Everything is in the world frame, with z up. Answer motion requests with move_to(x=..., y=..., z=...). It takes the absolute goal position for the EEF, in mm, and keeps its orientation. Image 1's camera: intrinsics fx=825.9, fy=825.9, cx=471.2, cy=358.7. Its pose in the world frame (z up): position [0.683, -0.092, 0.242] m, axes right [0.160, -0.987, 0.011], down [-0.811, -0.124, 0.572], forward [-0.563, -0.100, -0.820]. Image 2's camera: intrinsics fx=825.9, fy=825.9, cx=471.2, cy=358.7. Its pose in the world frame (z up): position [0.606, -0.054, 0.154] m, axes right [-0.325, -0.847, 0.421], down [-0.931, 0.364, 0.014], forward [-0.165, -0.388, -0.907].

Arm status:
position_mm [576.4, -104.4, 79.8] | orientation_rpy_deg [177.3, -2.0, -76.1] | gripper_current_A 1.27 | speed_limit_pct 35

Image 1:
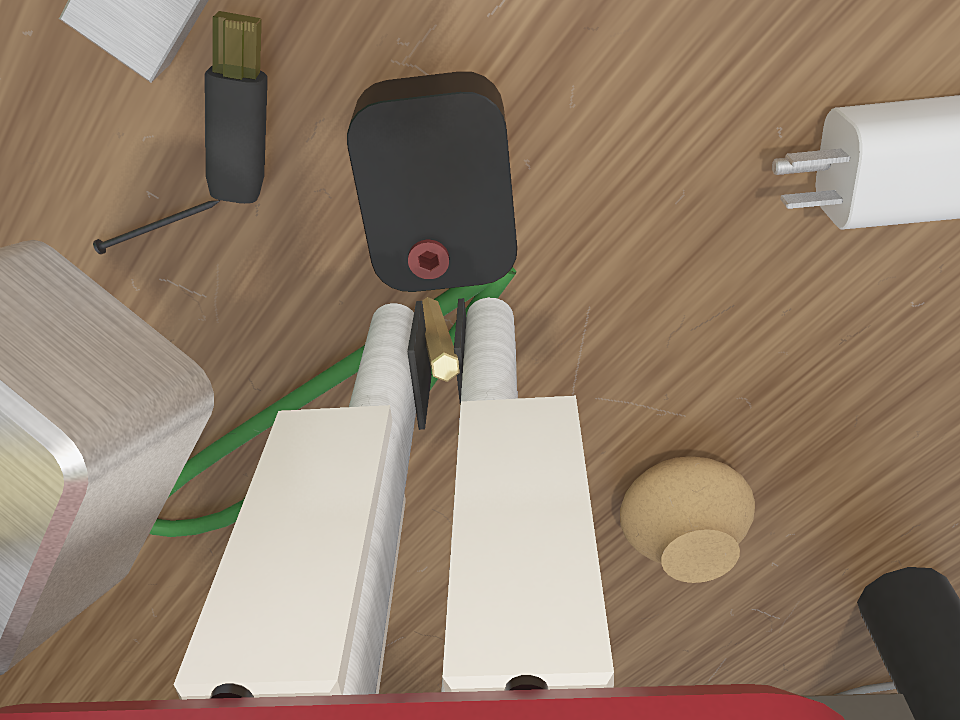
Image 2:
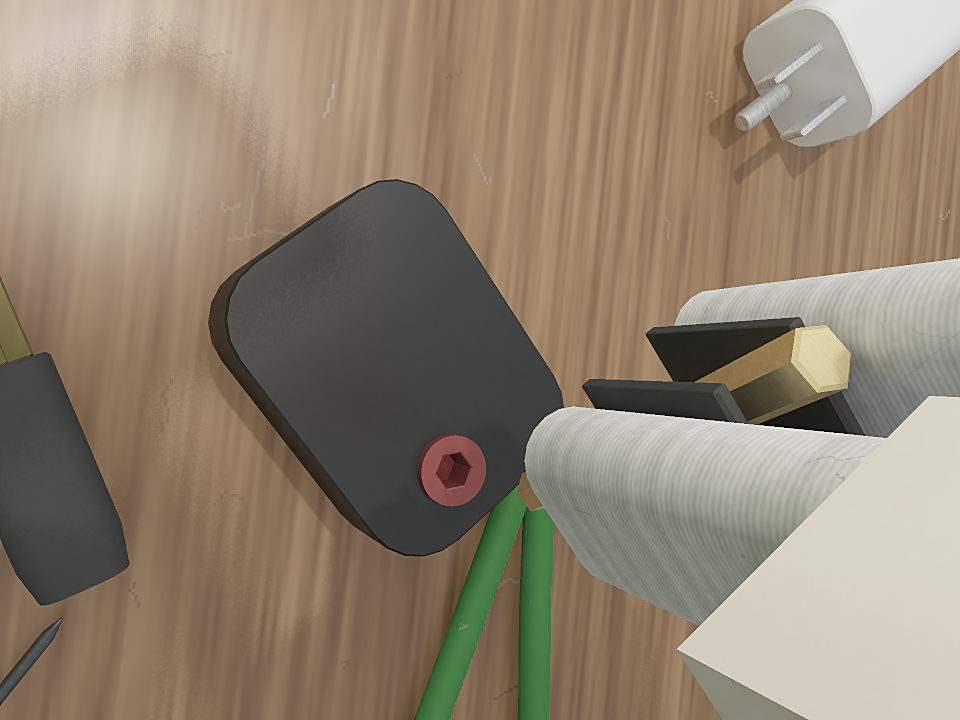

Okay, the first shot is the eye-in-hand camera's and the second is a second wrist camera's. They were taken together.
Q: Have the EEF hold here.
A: move_to(x=576.4, y=-104.4, z=79.8)

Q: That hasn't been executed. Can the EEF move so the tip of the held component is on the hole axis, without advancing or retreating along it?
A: move_to(x=575.8, y=-103.6, z=79.8)
